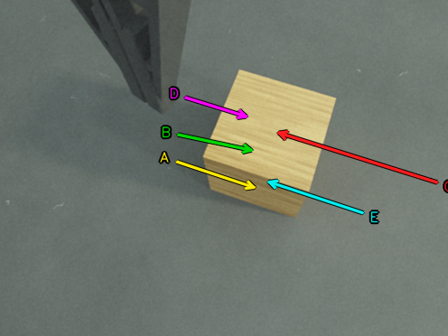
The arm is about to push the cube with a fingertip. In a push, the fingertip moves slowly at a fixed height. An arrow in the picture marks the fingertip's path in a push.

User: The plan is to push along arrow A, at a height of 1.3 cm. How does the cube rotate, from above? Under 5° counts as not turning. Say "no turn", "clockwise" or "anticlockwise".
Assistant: anticlockwise
